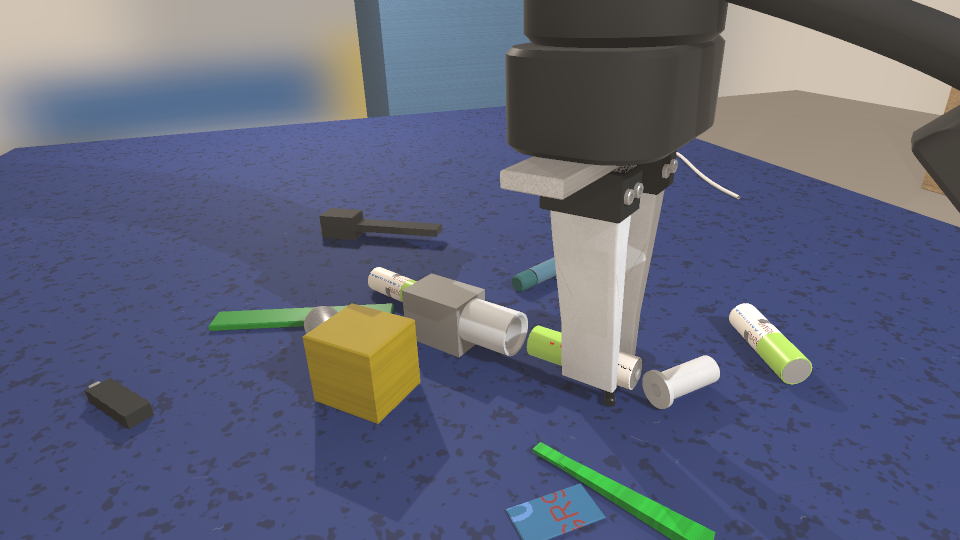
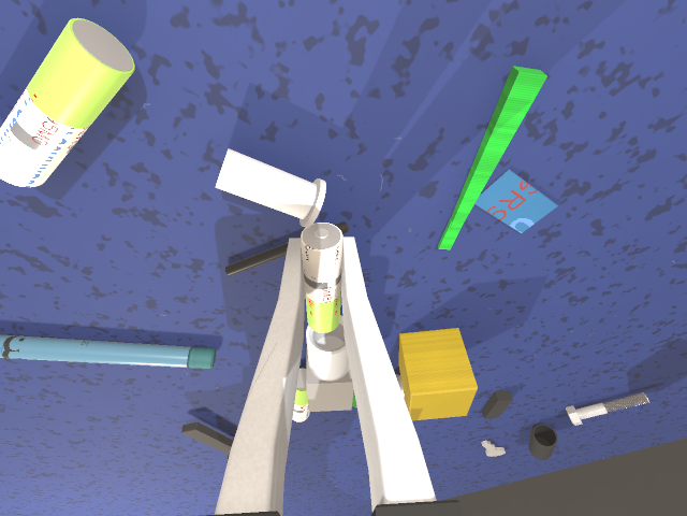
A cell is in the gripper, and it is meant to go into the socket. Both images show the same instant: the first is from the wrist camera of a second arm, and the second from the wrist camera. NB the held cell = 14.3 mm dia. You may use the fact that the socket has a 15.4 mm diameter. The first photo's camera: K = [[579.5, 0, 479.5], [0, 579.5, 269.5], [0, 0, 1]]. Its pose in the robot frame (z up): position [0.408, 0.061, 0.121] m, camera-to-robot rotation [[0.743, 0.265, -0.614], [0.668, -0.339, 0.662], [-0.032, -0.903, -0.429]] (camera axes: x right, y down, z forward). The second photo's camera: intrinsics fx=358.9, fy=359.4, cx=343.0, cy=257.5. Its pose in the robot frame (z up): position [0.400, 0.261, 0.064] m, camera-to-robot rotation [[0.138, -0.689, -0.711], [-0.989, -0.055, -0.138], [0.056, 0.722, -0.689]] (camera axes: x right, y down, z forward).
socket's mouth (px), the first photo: (516, 334)
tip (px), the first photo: (534, 340)
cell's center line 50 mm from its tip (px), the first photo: (636, 373)
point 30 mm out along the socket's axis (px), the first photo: (573, 353)
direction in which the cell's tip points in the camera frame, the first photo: [-0.81, -0.22, 0.54]
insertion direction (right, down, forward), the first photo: [-0.81, -0.23, 0.54]
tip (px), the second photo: (323, 319)
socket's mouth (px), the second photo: (329, 332)
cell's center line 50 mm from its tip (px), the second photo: (321, 235)
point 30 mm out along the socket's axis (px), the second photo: (329, 291)
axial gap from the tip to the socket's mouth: 8.3 mm
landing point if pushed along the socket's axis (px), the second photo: (324, 329)
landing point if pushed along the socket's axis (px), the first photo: (519, 334)
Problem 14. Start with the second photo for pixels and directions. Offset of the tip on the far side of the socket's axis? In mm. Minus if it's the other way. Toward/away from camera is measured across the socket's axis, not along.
1.6
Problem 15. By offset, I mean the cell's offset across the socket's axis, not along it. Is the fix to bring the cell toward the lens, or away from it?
Toward the lens, 1.6 mm.
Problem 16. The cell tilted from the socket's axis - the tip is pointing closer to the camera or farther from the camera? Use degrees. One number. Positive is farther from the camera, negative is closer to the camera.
0.2
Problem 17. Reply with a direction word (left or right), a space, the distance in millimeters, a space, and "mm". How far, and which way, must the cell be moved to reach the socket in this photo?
right 2.6 mm
